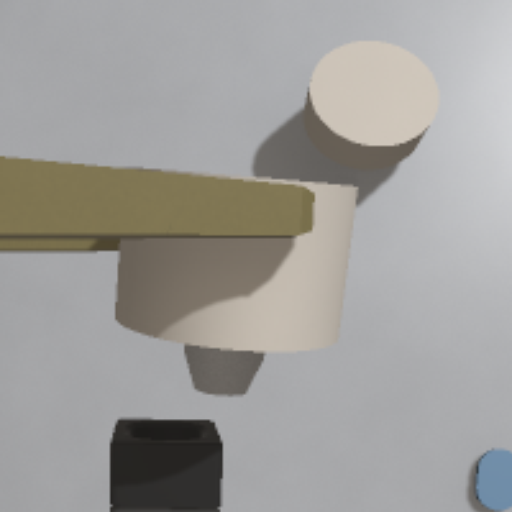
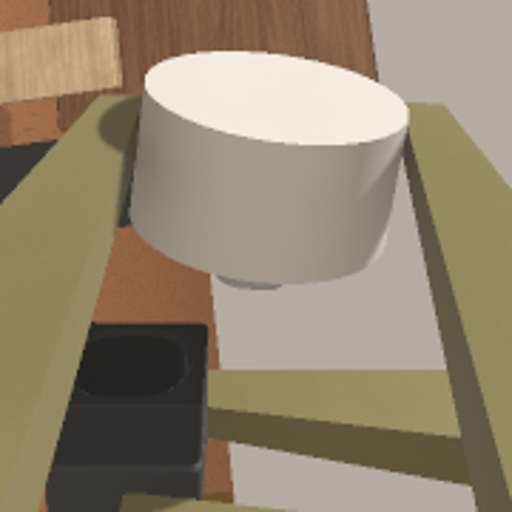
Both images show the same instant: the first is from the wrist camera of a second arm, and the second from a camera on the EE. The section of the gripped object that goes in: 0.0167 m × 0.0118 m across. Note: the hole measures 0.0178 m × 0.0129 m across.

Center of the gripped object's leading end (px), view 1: (219, 386)
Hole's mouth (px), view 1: (166, 430)
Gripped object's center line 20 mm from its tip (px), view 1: (232, 253)
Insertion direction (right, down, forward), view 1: [-0.02, 0.99, 0.13]
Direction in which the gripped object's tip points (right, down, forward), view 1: [-0.08, 0.97, 0.24]
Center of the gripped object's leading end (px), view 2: (250, 274)
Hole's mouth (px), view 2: (129, 360)
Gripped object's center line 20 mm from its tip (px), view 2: (267, 159)
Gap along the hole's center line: 10 mm
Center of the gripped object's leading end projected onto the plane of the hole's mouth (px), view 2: (249, 327)
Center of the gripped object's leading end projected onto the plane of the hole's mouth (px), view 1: (217, 451)

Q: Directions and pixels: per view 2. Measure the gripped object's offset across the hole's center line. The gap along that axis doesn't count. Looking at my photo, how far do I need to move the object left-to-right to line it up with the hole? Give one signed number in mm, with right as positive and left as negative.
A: -19 mm

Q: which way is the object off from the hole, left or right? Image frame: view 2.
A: right

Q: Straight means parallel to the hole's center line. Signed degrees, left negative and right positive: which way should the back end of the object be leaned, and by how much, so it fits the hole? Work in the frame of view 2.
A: -7°

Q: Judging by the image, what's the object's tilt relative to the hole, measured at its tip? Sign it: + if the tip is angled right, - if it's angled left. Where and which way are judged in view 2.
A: -7°

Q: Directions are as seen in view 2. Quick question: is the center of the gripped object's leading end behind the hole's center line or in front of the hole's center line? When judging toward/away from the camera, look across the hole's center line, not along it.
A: Behind

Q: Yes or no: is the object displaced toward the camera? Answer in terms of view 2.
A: No

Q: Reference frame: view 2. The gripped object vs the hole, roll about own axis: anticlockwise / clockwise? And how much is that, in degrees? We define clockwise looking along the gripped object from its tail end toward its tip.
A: 1° clockwise

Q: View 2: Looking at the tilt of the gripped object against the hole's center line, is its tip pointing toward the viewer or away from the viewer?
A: Toward

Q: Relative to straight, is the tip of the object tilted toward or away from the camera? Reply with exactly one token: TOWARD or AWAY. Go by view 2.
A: TOWARD

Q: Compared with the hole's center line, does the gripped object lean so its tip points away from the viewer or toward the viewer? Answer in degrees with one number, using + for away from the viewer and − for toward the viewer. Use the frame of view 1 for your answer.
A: 6
